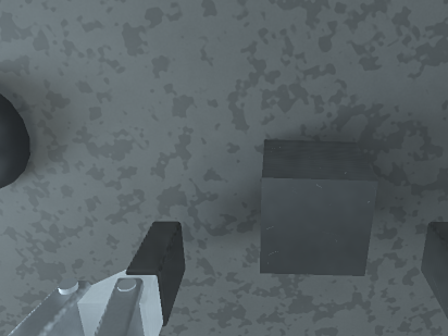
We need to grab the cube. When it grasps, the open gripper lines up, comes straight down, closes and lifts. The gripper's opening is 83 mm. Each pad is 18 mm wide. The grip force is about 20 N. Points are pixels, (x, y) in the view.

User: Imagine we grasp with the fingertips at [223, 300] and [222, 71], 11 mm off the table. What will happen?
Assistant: The fingers miss it, and close on air.
